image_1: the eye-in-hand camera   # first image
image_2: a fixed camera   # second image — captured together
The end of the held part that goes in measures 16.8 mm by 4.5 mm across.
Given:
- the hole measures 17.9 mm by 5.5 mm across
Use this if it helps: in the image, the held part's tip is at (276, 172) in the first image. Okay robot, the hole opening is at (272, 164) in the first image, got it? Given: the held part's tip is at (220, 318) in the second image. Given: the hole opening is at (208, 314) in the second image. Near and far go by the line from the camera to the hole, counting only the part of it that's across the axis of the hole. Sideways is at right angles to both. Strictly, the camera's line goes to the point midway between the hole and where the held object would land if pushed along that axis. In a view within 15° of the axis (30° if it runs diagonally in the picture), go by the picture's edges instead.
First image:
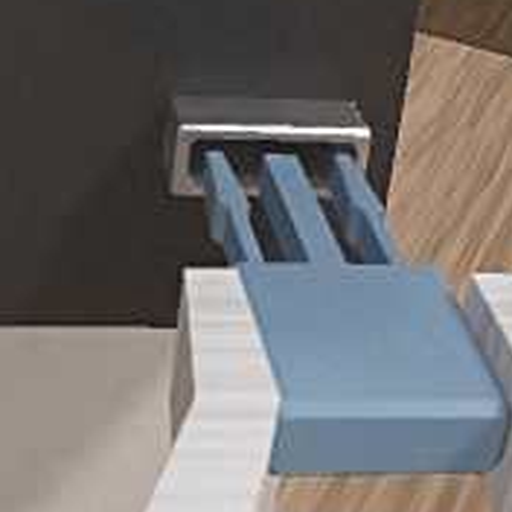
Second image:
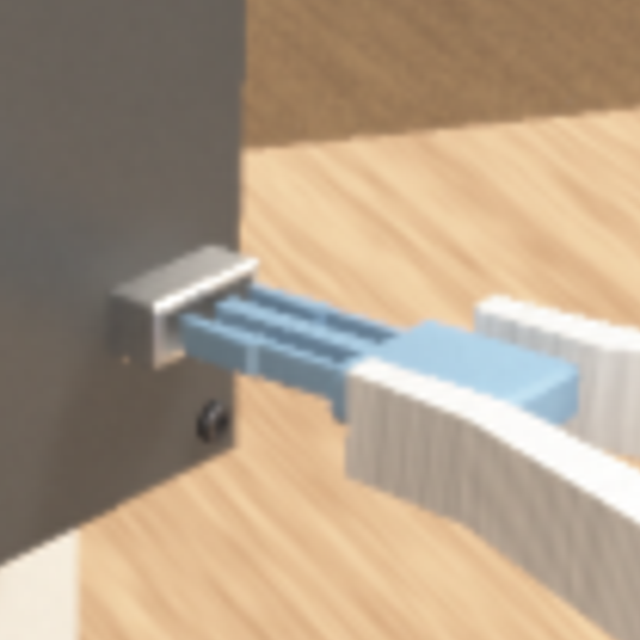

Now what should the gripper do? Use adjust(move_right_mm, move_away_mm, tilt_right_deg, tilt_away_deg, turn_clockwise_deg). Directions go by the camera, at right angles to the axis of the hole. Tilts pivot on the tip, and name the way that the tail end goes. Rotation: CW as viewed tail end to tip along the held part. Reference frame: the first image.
adjust(0.0, 0.0, 0, 0, 0)
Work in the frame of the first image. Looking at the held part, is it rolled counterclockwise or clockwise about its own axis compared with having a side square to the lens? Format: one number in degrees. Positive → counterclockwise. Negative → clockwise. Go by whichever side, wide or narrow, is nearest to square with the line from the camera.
-28.2
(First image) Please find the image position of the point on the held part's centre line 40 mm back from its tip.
(374, 402)
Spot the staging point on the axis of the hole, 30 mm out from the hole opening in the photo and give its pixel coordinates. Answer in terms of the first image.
(341, 323)
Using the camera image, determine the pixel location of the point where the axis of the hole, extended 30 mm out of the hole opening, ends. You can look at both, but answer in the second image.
(410, 378)
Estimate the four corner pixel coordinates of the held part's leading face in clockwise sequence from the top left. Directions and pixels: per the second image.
(181, 318), (258, 283), (257, 317), (181, 353)
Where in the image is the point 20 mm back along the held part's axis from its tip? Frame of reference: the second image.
(354, 360)
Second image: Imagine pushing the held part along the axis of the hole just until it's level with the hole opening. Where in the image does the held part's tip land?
(208, 314)
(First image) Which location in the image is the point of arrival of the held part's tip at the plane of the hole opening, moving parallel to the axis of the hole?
(272, 164)
